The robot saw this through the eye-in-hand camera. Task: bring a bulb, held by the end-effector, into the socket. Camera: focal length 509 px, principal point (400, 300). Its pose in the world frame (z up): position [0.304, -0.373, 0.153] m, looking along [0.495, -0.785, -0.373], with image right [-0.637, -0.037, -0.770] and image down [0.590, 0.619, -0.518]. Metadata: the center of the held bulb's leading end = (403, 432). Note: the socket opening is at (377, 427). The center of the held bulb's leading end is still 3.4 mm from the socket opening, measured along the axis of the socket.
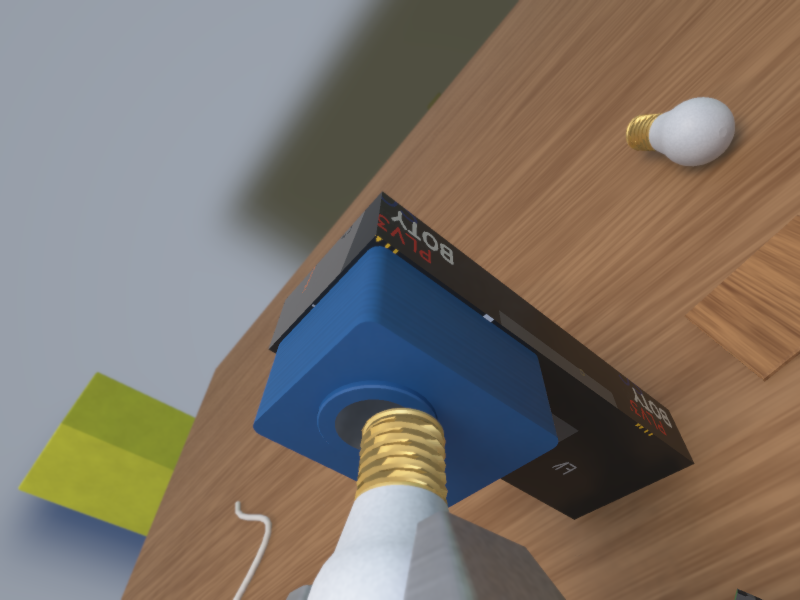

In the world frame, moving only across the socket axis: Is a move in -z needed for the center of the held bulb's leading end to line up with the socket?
no
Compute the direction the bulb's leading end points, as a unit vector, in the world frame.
[0.00, -1.00, 0.00]
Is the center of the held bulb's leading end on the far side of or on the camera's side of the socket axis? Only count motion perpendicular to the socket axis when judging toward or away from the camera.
camera's side
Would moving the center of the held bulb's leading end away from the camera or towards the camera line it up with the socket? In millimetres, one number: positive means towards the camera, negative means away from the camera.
-3
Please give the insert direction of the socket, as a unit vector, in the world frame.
[0.00, -1.00, 0.00]
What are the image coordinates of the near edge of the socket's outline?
(378, 399)
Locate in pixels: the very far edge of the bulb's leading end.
(401, 455)
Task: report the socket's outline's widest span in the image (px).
84 px
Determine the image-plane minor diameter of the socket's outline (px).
53 px
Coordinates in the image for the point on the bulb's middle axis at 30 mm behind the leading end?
(397, 590)
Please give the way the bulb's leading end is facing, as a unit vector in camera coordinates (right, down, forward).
[0.04, -0.62, 0.78]
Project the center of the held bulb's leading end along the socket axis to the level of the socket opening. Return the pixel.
(404, 419)
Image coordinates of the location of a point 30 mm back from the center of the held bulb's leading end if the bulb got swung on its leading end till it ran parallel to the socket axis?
(397, 590)
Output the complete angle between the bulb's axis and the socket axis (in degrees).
0.0 degrees
